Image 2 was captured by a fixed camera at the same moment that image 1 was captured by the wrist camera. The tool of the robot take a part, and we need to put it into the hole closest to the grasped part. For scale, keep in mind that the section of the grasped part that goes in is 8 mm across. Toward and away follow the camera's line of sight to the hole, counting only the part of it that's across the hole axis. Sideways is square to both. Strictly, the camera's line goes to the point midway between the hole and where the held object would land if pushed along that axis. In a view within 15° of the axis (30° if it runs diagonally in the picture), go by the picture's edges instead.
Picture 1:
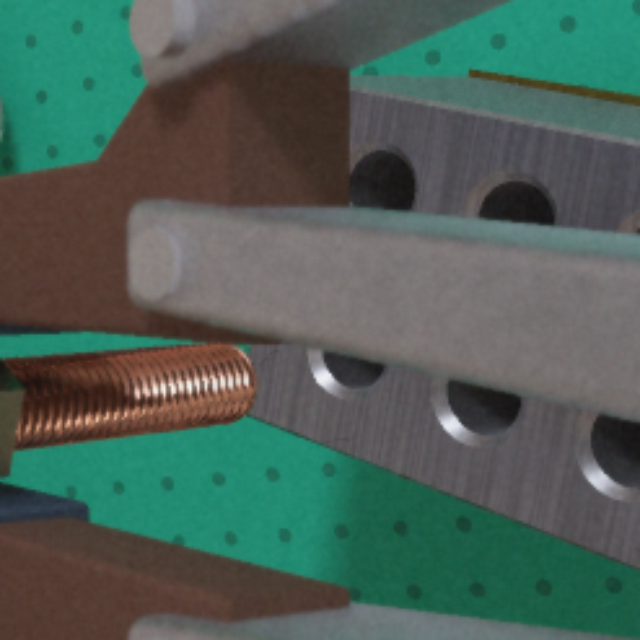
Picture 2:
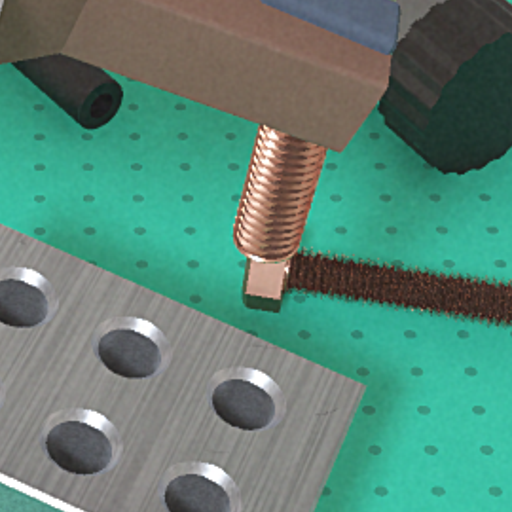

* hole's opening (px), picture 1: [347, 351]
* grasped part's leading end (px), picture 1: [224, 382]
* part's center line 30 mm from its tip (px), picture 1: [16, 404]
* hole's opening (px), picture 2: [246, 398]
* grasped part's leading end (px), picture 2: [265, 240]
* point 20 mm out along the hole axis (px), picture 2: [294, 291]
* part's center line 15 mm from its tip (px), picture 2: [291, 145]
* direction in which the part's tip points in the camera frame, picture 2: [-0.07, 0.57, 0.82]
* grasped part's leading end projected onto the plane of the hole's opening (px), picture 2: [205, 384]
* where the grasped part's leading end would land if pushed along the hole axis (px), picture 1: [390, 360]
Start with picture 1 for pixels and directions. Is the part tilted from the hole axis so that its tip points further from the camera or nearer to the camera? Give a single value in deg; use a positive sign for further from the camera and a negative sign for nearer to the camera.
6
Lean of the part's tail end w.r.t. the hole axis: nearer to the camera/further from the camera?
nearer
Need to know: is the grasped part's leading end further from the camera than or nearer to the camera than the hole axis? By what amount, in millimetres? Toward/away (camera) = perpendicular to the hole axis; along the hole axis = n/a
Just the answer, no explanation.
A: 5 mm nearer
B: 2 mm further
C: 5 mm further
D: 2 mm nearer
A
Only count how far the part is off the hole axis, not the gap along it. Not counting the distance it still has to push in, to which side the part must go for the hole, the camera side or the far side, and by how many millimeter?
To the far side, 5 mm.
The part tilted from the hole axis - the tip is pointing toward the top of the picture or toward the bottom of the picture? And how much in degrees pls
down, 1°
